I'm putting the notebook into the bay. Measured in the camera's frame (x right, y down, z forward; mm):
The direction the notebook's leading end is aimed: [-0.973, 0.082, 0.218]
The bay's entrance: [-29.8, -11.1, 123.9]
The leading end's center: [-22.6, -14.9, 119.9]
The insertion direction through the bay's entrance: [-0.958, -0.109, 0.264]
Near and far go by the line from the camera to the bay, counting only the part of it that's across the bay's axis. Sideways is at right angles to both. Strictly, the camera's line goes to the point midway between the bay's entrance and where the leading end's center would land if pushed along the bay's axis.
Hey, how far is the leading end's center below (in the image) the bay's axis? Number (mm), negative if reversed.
-4.8

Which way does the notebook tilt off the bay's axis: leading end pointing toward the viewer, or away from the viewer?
Toward

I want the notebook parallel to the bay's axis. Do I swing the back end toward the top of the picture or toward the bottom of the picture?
Down
